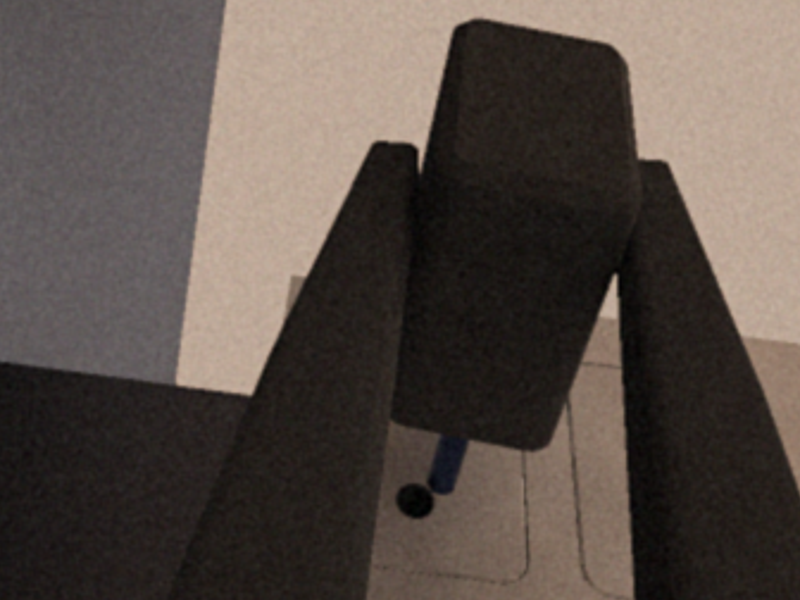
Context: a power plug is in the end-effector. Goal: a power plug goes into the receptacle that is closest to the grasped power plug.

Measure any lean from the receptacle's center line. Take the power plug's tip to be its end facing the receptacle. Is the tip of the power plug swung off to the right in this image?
No.

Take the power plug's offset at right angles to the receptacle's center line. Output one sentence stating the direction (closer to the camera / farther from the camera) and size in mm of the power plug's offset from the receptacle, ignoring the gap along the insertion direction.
The power plug is 2.5 mm farther from the camera.

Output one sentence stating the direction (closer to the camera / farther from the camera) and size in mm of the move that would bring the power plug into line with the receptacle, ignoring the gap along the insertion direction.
Move it 2.5 mm closer to the camera.

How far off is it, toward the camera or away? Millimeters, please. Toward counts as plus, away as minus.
-2.5 mm

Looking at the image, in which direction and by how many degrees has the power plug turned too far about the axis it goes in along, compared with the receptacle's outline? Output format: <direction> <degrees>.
clockwise 3.3

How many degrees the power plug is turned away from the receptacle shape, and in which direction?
3.3° clockwise

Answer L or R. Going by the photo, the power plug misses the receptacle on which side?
R

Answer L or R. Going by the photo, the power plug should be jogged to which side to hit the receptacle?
L

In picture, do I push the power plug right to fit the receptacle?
No
